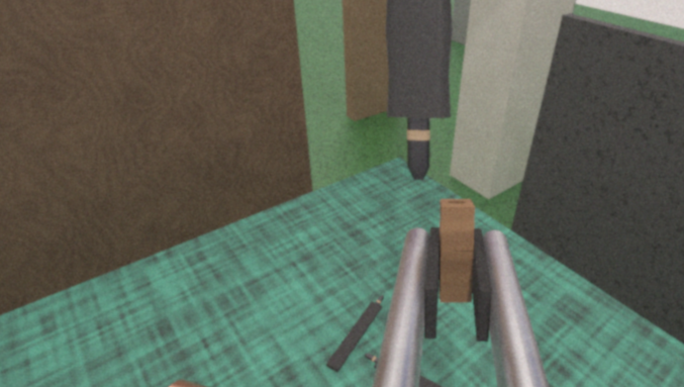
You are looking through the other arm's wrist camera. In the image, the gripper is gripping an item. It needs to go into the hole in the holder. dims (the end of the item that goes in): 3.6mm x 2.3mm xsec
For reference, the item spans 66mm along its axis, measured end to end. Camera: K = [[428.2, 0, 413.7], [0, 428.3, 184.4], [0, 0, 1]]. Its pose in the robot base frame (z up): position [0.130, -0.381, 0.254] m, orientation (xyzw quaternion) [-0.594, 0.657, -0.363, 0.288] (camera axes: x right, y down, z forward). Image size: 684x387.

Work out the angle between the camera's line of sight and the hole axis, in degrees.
75
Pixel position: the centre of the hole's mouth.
(456, 201)
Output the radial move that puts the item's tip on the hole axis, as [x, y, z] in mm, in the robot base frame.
[26.3, -13.3, -10.9]
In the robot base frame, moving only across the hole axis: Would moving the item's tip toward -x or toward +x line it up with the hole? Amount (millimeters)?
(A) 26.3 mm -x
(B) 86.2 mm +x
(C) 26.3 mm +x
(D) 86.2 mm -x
C
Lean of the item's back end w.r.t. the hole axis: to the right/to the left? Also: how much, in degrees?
0 degrees
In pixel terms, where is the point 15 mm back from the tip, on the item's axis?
(418, 82)
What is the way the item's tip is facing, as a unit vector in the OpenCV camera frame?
[0.00, 0.98, 0.22]
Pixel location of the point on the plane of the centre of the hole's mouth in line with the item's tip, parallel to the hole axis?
(418, 248)
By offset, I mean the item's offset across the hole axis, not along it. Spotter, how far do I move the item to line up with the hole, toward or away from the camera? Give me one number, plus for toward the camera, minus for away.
-30.6 mm
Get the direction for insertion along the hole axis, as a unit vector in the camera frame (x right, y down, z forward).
[0.00, 0.98, 0.22]
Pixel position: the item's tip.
(418, 179)
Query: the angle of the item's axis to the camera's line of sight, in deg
78
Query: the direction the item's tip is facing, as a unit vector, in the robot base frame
[-0.38, 0.00, -0.92]
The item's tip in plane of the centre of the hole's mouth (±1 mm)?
no
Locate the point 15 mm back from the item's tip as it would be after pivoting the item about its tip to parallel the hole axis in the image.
(418, 82)
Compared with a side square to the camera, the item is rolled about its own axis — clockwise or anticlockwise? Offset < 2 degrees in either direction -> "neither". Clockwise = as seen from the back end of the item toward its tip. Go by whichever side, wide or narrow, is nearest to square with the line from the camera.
clockwise
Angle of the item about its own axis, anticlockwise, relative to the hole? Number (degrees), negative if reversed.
-16
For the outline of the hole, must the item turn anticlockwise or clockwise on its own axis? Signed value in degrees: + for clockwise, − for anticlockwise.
-16
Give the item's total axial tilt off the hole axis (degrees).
0
